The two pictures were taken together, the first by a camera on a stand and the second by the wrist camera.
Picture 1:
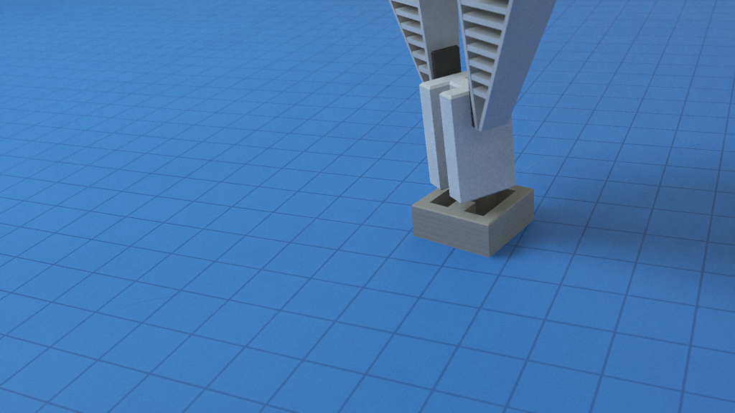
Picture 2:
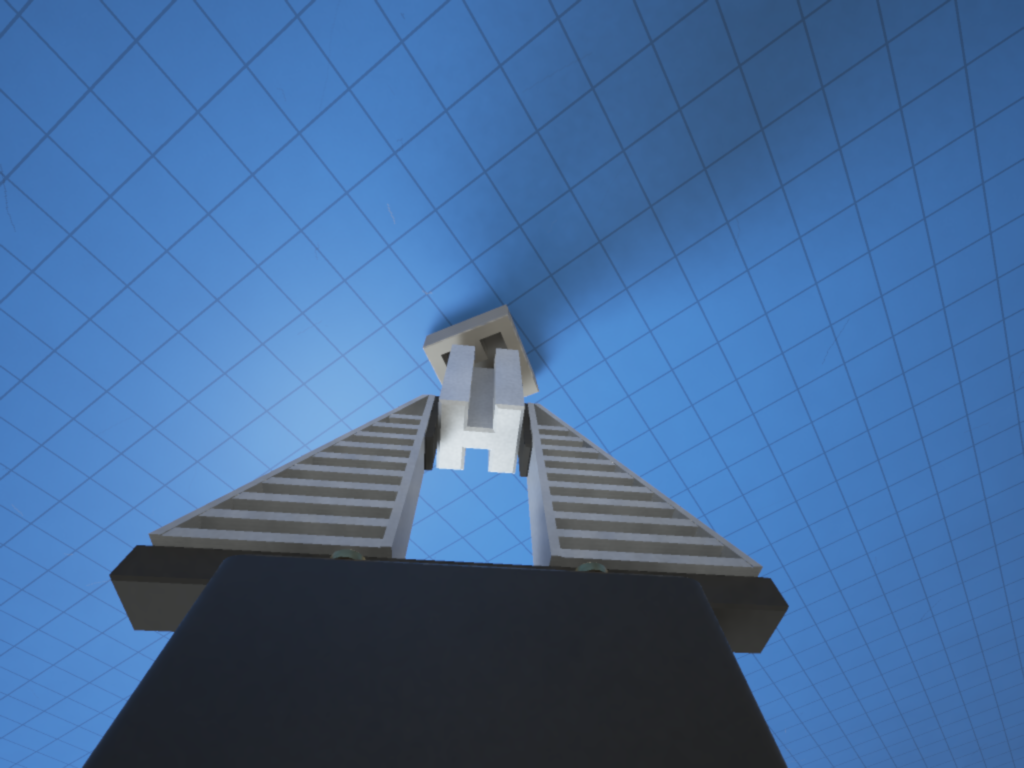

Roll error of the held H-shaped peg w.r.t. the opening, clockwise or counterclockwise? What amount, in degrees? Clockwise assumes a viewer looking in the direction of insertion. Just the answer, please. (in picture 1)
27° clockwise
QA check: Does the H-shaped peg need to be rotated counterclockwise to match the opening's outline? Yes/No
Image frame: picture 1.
Yes
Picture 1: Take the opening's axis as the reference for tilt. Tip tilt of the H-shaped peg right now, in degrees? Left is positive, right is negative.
-3°
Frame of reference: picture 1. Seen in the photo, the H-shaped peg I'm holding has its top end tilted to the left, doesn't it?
Yes
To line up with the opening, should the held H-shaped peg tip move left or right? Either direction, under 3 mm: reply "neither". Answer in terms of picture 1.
neither
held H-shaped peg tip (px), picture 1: (472, 186)
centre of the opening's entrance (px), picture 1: (472, 196)
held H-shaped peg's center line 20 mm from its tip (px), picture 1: (467, 129)
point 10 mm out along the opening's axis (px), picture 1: (471, 169)
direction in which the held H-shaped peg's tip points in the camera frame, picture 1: [0.14, 0.89, 0.43]
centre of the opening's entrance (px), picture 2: (482, 370)
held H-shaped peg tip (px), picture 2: (483, 375)
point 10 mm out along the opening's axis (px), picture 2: (483, 384)
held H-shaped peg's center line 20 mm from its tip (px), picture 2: (480, 407)
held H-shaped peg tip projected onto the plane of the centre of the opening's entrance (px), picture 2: (482, 370)
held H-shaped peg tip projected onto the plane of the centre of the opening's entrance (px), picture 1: (472, 196)
